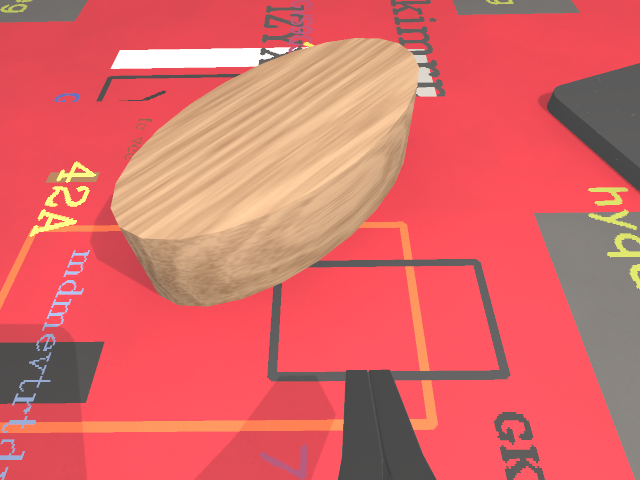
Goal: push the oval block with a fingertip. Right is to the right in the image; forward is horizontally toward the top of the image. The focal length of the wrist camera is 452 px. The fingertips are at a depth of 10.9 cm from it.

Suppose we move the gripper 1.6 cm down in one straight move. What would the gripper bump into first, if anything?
Nothing

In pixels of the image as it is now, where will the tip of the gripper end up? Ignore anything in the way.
(363, 413)

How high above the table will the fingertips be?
1.2 cm

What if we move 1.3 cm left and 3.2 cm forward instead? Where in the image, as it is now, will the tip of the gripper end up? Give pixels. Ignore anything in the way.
(314, 279)

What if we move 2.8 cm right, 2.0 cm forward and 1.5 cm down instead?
(455, 343)

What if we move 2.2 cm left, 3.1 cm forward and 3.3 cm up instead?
(272, 206)
